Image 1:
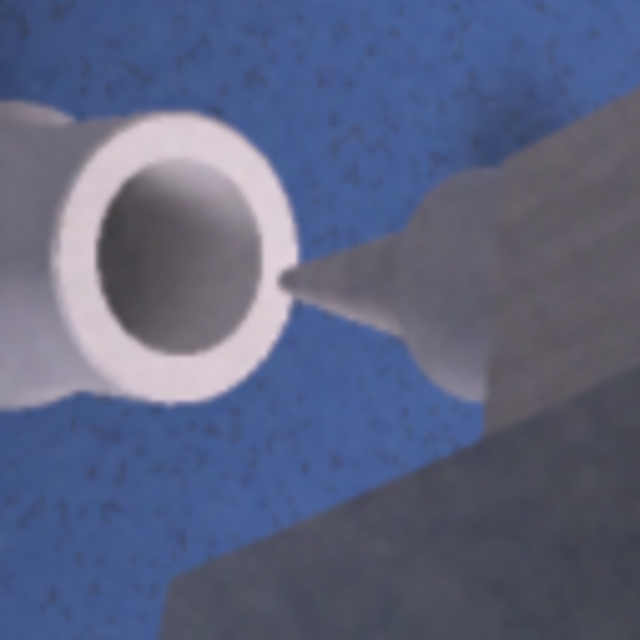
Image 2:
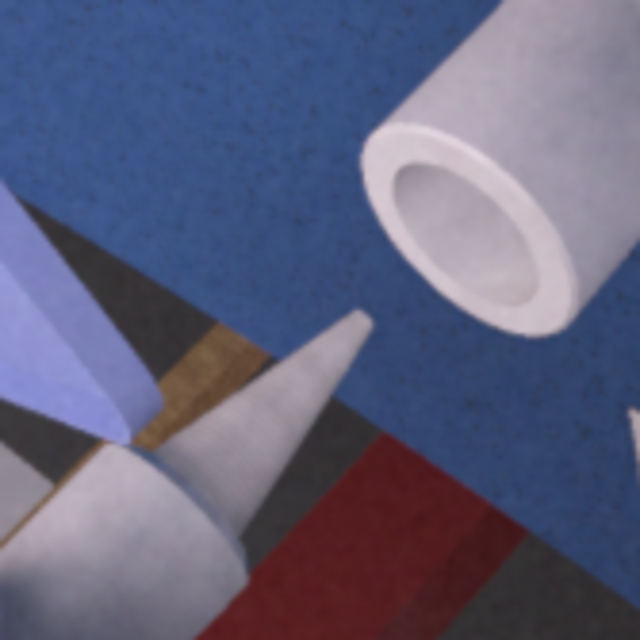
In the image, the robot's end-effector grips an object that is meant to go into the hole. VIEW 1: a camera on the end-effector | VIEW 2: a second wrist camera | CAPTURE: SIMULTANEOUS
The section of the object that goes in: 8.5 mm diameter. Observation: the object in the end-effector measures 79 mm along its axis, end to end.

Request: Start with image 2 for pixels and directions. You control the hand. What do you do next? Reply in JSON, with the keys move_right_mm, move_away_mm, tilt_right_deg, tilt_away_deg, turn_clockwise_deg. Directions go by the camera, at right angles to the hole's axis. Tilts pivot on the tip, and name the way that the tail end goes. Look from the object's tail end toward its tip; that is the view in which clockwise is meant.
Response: {"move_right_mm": 1.2, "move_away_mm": 1.6, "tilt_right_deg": 0, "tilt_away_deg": 0, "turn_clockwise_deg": 0}
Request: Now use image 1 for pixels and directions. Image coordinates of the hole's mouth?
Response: (181, 257)
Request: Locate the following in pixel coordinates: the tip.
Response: (288, 281)
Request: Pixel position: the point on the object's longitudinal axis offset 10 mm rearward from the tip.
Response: (382, 283)
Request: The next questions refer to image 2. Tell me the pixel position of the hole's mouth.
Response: (464, 235)
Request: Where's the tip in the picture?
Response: (363, 319)
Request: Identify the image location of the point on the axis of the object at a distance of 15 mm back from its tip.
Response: (221, 467)
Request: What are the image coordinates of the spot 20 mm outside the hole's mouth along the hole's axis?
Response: (290, 420)
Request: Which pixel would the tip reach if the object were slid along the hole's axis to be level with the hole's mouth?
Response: (459, 217)
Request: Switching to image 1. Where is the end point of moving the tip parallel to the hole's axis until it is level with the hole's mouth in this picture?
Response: (196, 279)
